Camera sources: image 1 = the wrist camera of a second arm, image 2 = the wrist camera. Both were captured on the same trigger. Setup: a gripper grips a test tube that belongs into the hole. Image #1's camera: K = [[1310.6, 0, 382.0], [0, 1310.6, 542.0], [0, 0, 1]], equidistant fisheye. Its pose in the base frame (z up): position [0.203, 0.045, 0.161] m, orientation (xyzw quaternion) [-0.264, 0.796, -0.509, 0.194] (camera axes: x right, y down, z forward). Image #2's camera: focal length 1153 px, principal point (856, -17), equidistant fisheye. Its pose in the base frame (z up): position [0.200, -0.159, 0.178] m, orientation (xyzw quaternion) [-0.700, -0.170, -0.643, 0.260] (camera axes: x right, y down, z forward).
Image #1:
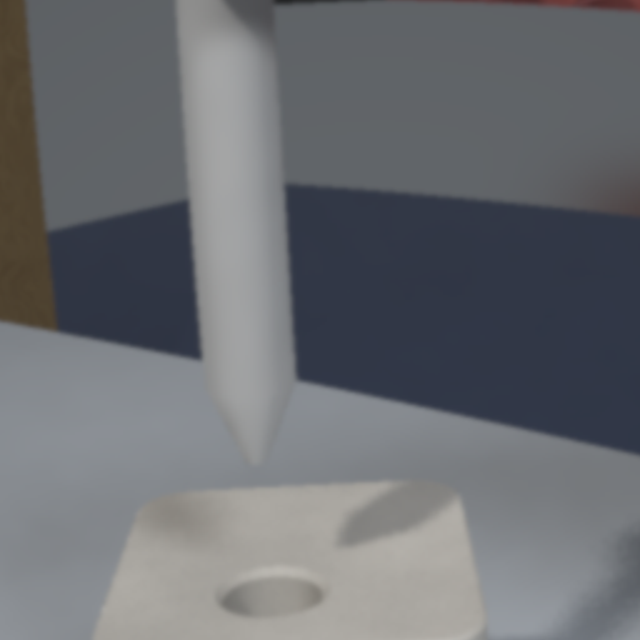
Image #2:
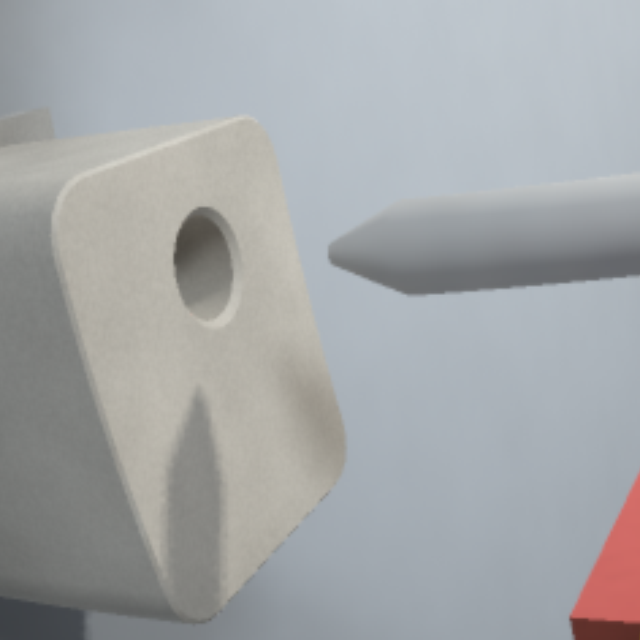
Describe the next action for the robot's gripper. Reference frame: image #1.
It's lined up and straight, so slide it straight in.
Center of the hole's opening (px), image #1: (272, 591)
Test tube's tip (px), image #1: (256, 460)
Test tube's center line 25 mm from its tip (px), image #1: (244, 306)
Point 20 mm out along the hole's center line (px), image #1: (262, 478)
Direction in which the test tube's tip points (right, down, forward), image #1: [0.04, 0.91, 0.41]
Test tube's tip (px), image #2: (333, 253)
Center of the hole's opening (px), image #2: (209, 267)
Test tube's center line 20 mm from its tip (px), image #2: (451, 243)
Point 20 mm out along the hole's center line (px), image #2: (314, 260)
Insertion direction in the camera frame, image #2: [-0.99, 0.14, 0.04]
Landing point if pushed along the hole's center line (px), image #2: (211, 262)
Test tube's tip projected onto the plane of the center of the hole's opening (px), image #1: (267, 593)
